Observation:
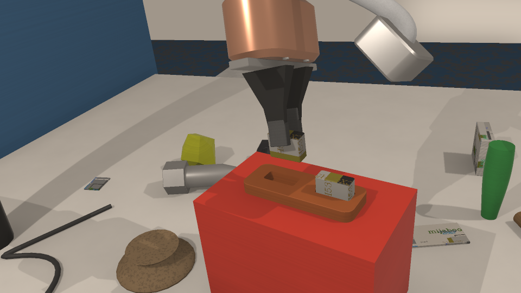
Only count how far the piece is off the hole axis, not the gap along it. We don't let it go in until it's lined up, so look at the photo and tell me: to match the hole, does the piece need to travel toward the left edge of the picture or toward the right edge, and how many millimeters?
Toward the left edge, 7.0 mm
